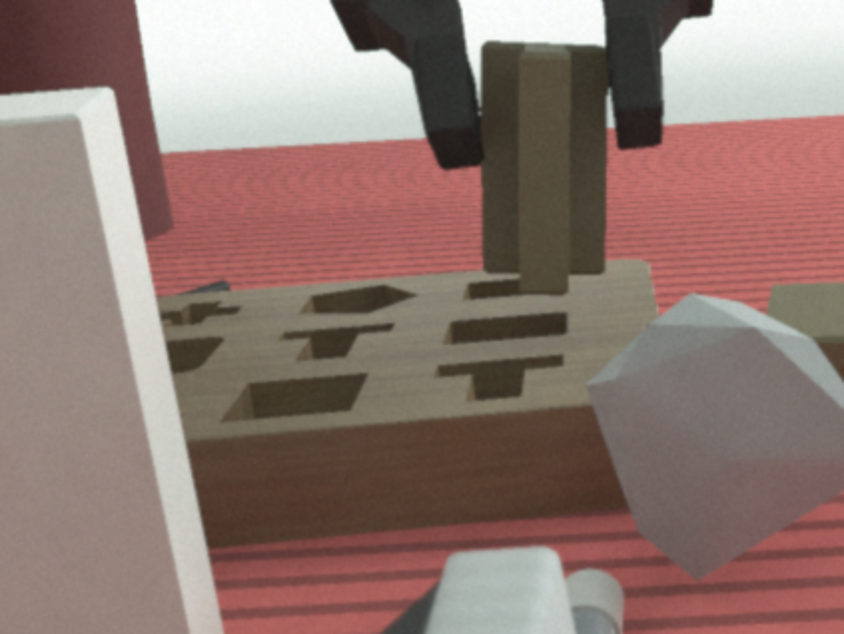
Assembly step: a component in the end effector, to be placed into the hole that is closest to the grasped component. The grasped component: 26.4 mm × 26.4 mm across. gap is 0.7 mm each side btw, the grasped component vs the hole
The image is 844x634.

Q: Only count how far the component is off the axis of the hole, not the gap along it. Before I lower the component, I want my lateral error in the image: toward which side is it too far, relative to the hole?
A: The right.

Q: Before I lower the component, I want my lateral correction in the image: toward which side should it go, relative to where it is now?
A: The left.

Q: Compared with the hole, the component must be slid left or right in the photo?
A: Left

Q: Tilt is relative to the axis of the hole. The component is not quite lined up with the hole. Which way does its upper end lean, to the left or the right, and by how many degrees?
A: To the right, 6°

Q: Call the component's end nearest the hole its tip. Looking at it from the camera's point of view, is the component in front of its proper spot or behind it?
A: behind
